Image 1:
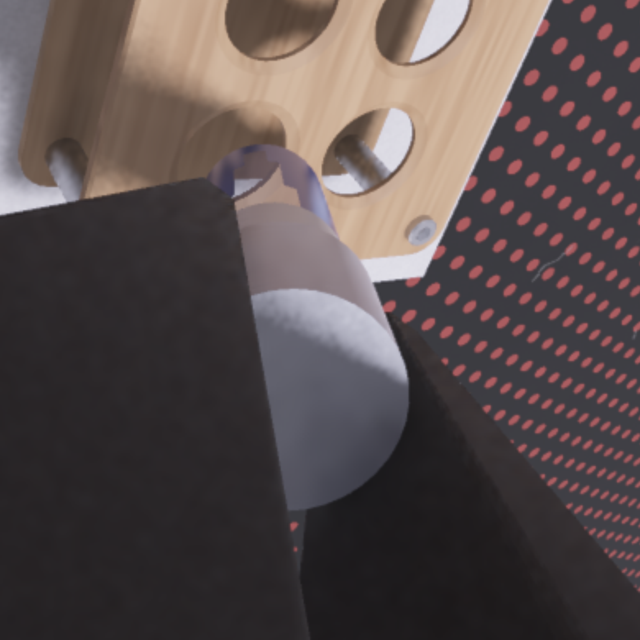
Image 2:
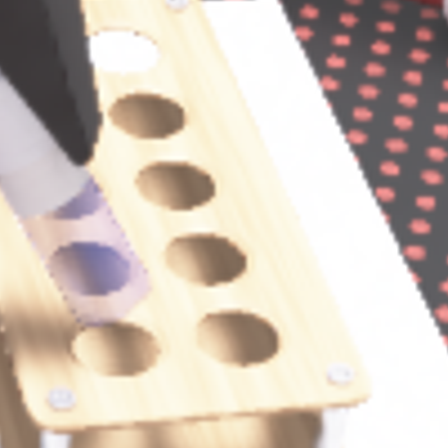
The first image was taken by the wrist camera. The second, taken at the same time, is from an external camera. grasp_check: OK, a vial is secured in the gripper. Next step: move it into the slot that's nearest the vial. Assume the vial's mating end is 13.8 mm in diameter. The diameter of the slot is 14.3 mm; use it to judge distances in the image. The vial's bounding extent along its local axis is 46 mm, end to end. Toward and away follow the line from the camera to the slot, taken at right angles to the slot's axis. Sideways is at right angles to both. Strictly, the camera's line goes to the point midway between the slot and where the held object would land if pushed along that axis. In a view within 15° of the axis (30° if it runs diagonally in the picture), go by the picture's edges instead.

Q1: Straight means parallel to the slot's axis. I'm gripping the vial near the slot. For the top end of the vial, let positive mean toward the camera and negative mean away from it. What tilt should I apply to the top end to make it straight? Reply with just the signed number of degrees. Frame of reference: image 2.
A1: 8

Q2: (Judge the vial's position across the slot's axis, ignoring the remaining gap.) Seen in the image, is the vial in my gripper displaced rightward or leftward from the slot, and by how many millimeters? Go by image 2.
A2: Leftward, 1.1 mm

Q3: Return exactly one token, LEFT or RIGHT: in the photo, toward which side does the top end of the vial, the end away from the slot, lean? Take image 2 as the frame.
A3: LEFT

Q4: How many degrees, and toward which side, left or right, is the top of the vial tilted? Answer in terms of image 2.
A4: 33 degrees, left

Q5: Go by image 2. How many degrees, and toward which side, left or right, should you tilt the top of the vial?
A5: 33 degrees, right
